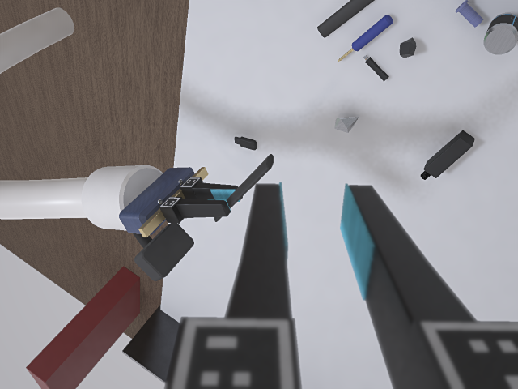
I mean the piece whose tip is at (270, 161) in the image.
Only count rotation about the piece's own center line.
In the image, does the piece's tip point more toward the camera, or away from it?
toward

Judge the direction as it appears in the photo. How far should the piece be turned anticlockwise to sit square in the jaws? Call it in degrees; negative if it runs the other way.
-19.9

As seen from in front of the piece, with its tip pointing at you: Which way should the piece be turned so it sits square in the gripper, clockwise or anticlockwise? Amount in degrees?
clockwise, 19.9°

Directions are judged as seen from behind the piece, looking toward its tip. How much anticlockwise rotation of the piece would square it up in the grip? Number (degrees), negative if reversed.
19.9
